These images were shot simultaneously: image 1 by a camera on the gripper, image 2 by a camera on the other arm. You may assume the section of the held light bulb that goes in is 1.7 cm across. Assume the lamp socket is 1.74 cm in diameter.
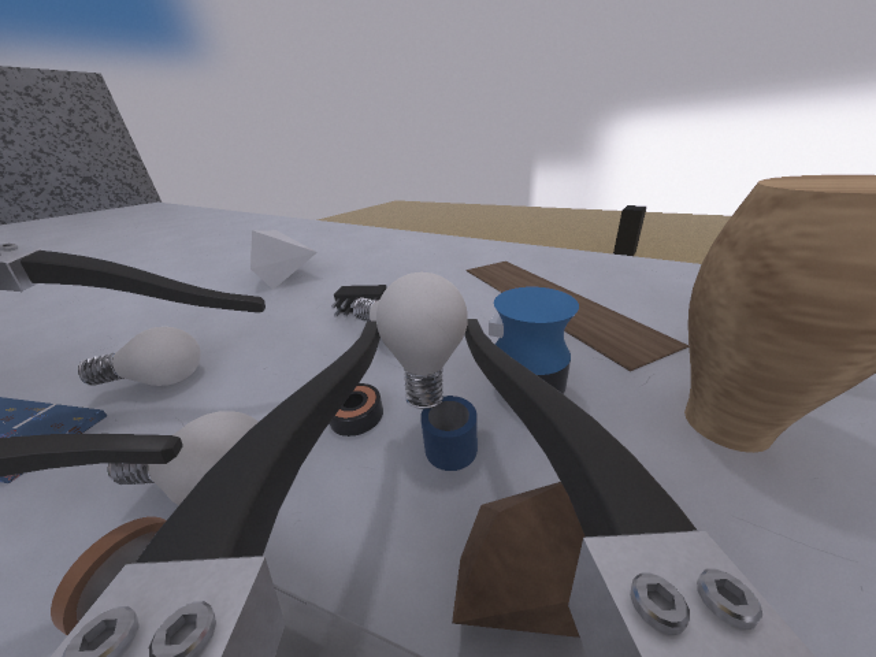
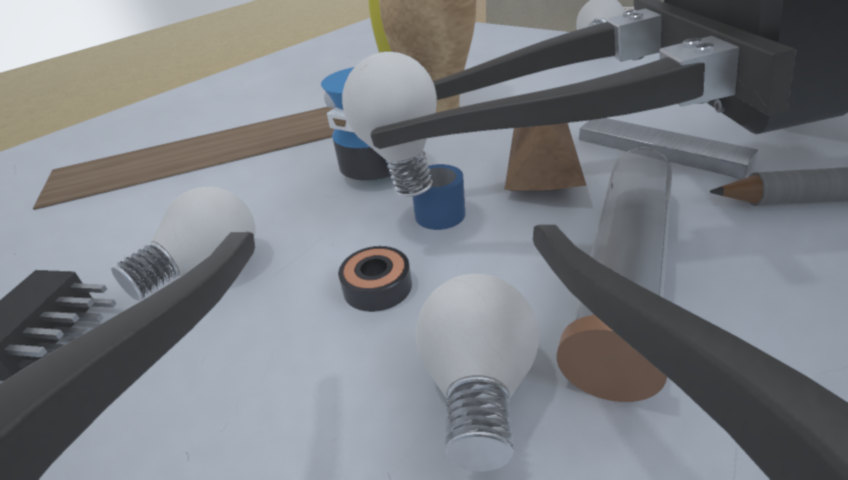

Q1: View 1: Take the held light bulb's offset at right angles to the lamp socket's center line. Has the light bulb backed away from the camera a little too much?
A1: Yes
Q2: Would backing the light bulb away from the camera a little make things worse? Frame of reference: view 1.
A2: Yes
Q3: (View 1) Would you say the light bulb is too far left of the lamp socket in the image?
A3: Yes
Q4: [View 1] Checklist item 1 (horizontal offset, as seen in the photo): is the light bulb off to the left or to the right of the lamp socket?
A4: Left
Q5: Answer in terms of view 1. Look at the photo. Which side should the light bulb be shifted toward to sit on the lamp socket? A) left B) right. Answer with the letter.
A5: B
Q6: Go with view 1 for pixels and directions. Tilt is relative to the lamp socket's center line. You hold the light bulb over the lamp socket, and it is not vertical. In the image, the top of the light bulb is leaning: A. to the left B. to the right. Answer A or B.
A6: B
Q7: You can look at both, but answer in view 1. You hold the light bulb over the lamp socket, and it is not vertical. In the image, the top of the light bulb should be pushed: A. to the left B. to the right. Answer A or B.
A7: A
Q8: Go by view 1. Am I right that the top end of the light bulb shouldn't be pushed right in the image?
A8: Yes
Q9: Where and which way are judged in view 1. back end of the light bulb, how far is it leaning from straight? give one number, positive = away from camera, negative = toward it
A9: +9°
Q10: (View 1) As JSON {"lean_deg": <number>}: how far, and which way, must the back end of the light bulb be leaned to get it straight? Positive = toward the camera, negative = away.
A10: {"lean_deg": 9}
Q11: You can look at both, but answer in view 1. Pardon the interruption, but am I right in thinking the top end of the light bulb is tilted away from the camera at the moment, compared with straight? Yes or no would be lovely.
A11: Yes
